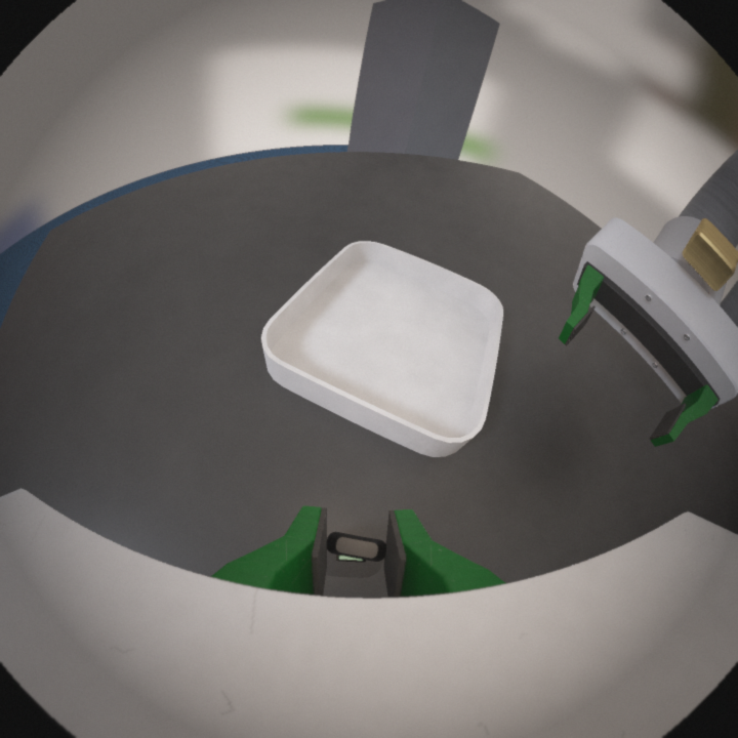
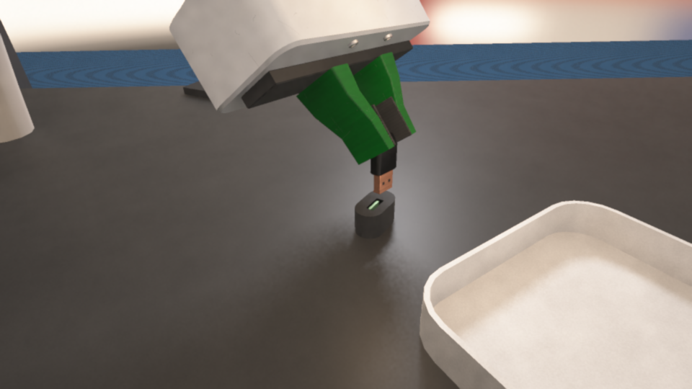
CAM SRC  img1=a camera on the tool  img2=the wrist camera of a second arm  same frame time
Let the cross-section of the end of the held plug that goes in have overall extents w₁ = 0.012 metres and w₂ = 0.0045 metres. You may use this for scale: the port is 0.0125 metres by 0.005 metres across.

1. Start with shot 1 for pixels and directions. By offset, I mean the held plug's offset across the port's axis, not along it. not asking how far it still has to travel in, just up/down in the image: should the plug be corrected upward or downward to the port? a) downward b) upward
a
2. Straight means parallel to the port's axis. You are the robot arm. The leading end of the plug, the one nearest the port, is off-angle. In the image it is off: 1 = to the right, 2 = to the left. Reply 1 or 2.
1
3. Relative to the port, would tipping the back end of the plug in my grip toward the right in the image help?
Yes
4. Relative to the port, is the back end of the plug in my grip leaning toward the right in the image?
No
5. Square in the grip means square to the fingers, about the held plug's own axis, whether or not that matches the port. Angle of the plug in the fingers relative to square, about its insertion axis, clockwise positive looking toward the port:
+9°
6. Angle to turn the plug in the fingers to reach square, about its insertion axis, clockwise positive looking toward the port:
-9°
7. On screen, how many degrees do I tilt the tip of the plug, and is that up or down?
3°, down
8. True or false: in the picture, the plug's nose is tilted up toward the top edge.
True
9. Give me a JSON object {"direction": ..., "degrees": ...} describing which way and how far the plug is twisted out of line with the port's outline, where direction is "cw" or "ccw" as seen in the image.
{"direction": "cw", "degrees": 8}
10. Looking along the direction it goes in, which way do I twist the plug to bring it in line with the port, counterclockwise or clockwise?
Twist it 8° counterclockwise.
